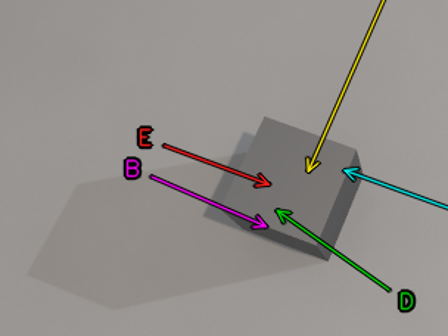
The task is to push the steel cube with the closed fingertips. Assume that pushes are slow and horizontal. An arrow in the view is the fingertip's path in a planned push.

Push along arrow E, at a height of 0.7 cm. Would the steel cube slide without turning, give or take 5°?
Yes
